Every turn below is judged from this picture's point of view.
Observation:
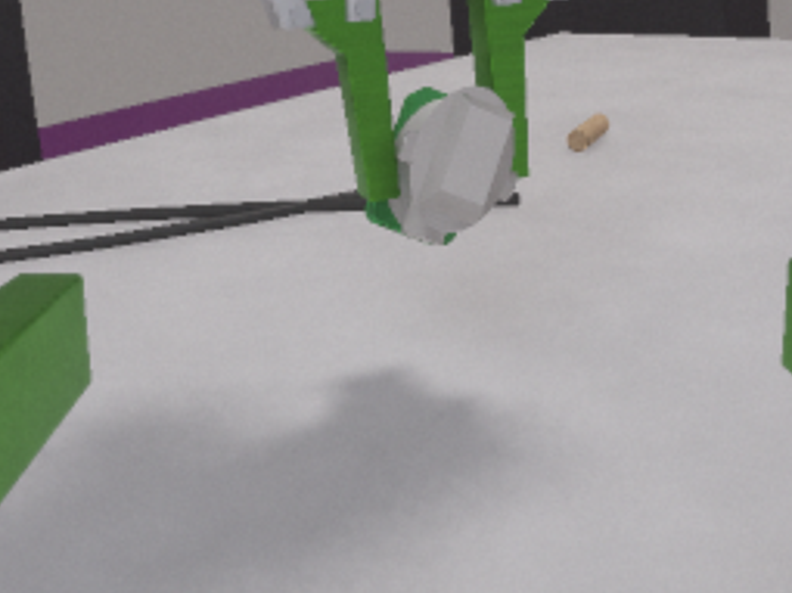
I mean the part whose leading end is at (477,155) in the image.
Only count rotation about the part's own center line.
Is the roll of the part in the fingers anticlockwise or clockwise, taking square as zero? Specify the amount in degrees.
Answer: Clockwise, 29°
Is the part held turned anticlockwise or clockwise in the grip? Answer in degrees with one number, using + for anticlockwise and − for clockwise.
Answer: -29
